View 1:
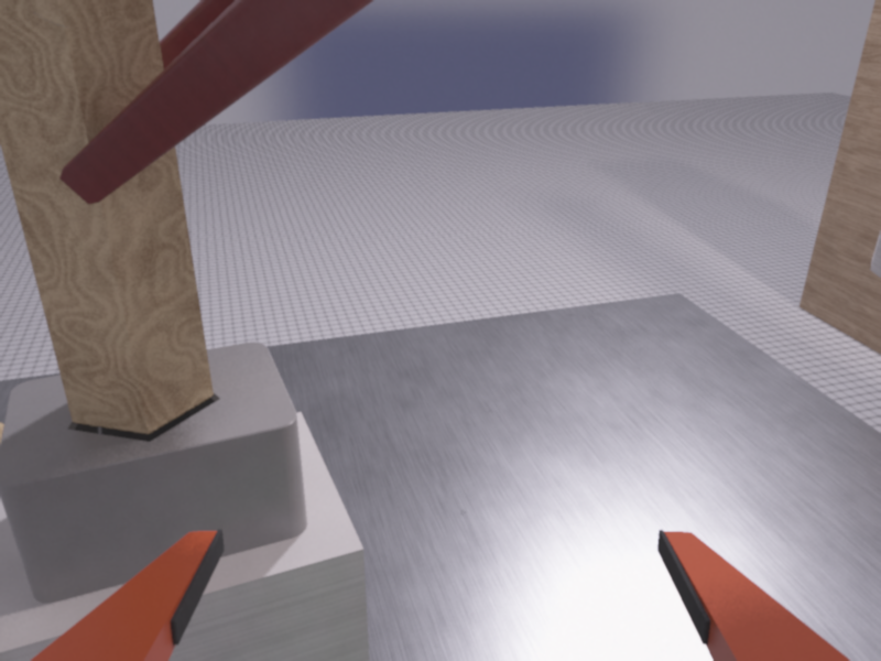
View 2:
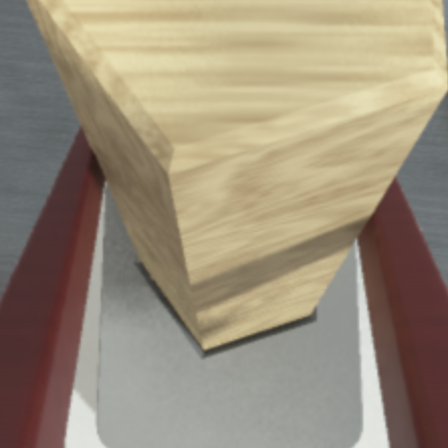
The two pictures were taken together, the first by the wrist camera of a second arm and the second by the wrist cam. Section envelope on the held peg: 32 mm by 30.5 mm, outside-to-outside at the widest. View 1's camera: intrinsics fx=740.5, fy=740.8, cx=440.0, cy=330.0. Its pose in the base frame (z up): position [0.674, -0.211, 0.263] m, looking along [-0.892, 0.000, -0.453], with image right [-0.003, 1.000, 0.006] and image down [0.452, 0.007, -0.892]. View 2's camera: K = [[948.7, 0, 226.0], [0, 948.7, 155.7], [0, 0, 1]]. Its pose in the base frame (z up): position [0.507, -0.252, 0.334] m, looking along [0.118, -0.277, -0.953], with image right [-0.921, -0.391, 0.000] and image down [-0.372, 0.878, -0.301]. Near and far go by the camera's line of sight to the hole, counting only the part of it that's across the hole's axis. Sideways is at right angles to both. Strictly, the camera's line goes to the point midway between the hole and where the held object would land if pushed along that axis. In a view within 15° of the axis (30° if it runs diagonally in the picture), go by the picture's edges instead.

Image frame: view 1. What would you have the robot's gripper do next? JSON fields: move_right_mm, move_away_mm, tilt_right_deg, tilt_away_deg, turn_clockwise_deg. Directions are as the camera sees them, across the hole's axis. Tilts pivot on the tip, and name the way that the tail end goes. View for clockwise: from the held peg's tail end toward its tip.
{"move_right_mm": 0.0, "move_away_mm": 0.0, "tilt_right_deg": 0, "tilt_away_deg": 0, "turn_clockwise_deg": 0}
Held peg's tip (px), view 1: (144, 401)
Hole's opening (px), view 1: (145, 401)
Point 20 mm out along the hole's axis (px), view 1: (130, 329)
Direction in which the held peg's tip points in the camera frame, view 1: [-0.01, 0.89, 0.45]
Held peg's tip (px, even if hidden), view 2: (233, 260)
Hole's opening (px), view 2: (233, 261)
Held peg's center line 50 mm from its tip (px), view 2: (236, 186)
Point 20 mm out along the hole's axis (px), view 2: (234, 237)
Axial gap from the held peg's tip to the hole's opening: 0.2 mm
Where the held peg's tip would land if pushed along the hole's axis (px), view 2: (233, 261)
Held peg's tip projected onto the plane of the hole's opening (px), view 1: (145, 401)
